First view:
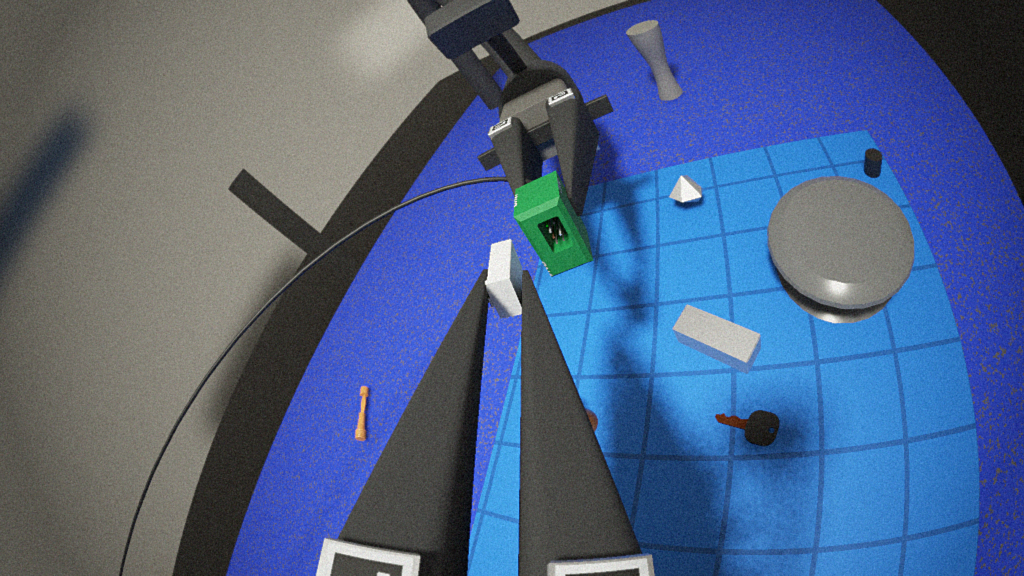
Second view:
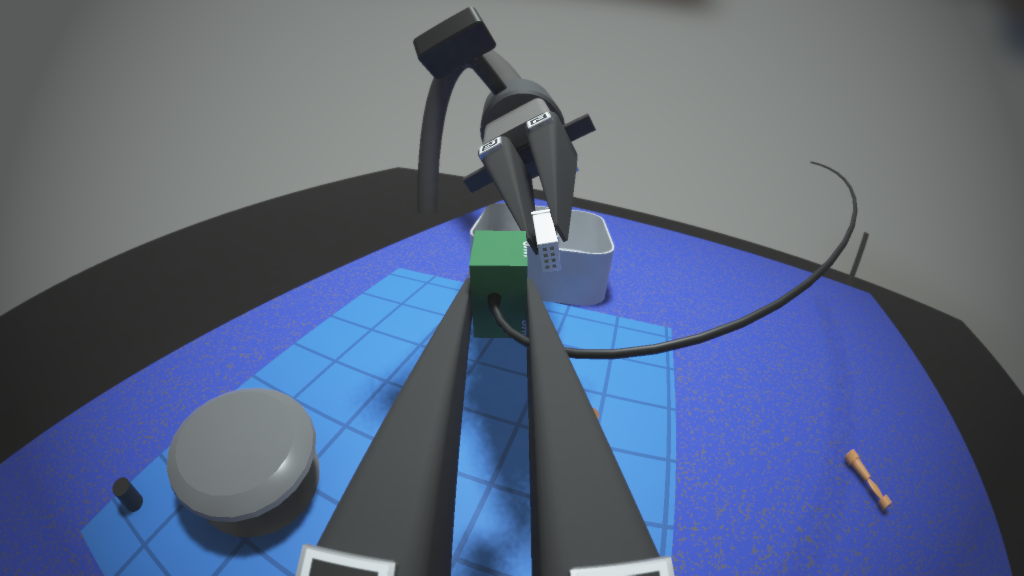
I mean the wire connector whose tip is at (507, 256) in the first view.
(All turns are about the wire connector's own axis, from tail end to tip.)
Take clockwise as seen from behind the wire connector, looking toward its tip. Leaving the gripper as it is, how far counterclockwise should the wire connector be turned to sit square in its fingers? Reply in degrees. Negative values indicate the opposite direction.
-19
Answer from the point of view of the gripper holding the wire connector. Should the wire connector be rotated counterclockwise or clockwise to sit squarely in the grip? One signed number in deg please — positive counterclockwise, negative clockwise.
-19
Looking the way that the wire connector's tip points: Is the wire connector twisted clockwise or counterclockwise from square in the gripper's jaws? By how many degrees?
19 degrees counterclockwise
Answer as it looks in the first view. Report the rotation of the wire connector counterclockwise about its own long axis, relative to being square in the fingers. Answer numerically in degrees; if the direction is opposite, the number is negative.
+19
